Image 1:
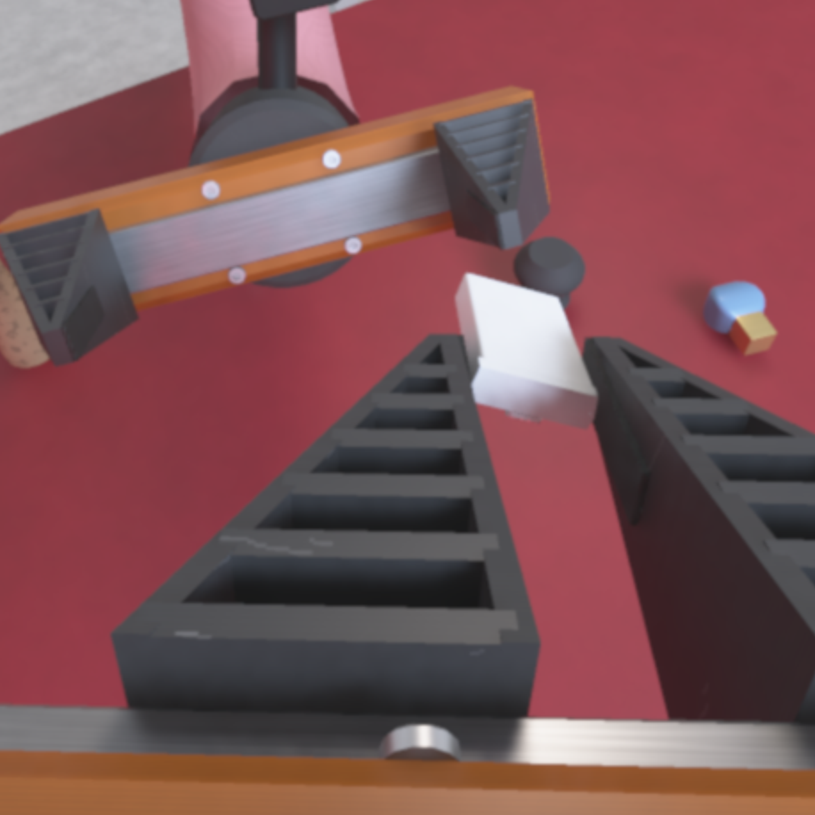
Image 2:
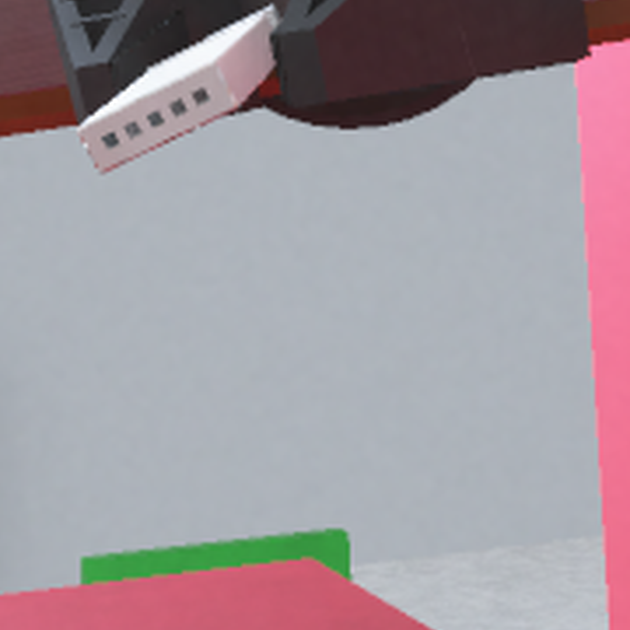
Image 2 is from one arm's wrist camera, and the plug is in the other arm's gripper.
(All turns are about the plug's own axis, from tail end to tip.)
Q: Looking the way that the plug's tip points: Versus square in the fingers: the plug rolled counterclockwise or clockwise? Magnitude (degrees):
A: clockwise, 16 deg

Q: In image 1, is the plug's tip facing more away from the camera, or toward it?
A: away

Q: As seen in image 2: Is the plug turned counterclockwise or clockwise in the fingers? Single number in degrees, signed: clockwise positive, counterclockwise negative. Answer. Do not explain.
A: -16
